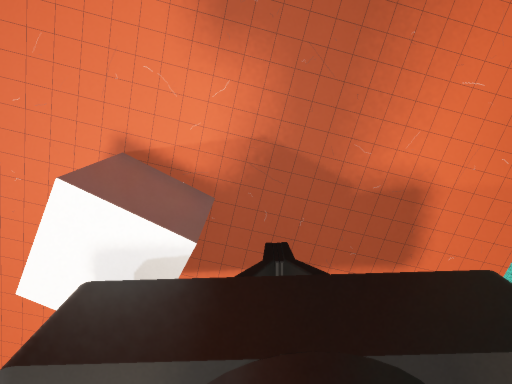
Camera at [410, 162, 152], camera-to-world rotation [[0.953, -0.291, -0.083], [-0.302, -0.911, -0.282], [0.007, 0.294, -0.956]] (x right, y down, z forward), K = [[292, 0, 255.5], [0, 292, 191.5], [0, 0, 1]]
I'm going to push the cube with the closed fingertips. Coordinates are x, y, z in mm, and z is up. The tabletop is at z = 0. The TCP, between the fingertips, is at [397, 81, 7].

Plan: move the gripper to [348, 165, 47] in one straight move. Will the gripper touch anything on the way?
Yes.
